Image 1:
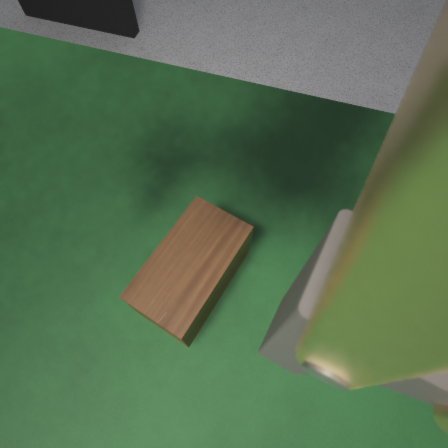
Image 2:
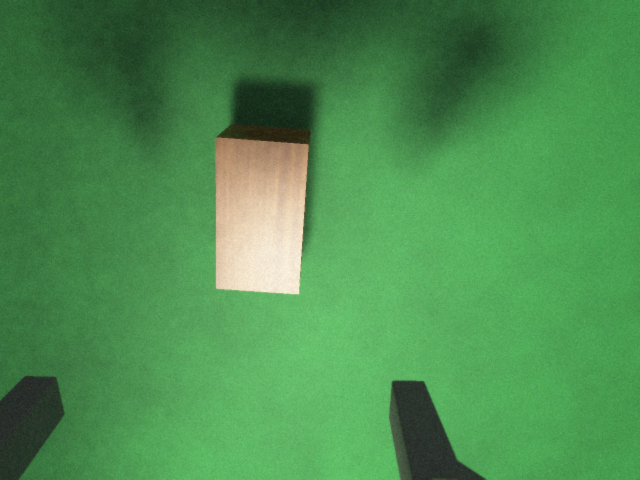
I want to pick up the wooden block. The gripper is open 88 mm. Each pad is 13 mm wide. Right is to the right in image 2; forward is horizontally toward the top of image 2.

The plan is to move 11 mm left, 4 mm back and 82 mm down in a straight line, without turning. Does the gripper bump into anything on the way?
No
